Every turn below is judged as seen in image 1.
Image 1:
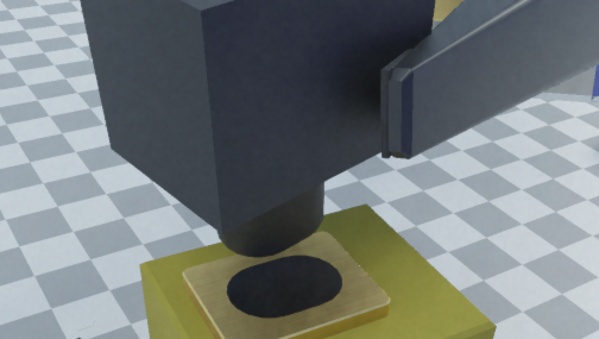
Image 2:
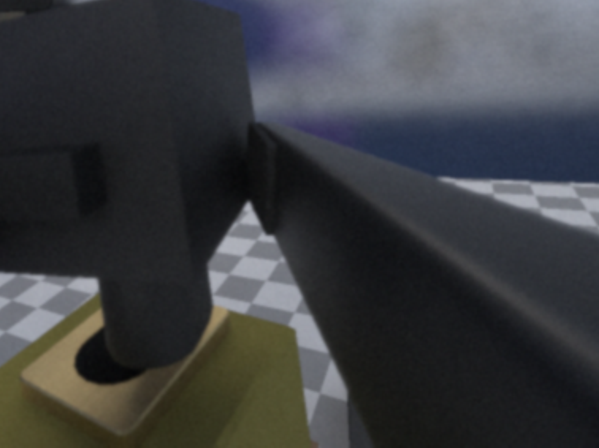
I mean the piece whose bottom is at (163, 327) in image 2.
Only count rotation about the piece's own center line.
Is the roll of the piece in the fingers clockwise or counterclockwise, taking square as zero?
Clockwise

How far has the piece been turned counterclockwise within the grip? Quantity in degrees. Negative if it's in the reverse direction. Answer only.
-23
